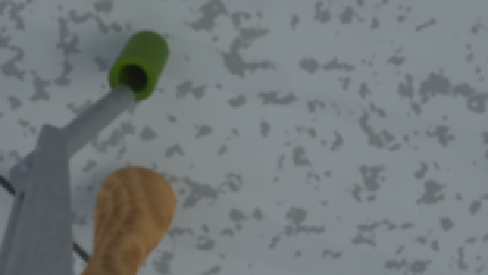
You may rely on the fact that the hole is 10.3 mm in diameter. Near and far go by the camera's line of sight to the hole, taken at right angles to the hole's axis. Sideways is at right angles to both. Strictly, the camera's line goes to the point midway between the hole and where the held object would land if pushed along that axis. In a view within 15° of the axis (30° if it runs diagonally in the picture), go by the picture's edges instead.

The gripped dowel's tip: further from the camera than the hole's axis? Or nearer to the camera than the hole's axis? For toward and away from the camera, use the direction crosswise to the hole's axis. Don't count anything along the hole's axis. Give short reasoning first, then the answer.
Tip at [124, 95], hole at [131, 79]
Gap along the axis ≈ 4.9 mm
Pushed straight in, it lands at [127, 90]
Its miss has a component of 11.3 px further from the camera
Scale that way ≈ 2.73 px/mm
Offset = 11.3 / 2.73 = 4.1 mm
Answer: Further
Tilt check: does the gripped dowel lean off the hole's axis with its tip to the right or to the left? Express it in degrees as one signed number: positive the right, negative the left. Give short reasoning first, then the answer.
Tip at [124, 95]
50 mm back along its center line: [62, 146]
If it were straight, that would be at [89, 160]
The difference has a component of 30.6 px to the left
At about 3.67 px/mm, that's 30.6 / 3.67 = 8.3 mm
Its tail end leans asin(8.3 / 50) = 10° that way, so its tip points to the right
Answer: 10
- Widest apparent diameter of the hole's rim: 31 px
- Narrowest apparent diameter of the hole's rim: 28 px
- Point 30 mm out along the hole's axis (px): [113, 113]
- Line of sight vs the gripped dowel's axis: 26°
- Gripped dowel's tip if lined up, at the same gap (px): [129, 84]
